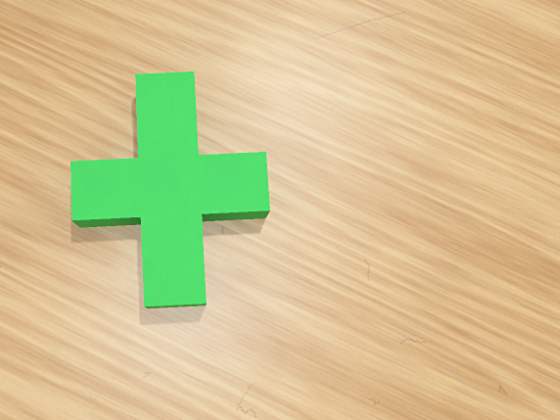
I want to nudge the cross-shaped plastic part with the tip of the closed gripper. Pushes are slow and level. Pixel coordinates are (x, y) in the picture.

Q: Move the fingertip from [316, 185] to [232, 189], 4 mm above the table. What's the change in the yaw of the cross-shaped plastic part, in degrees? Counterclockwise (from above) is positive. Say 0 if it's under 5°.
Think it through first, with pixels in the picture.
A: In the picture, it goes mostly left.
The center of mass is at [170, 190].
The push's line passes through the center of mass.
Pushing left, through the center of mass, slides it with almost no turn.
Answer: 0
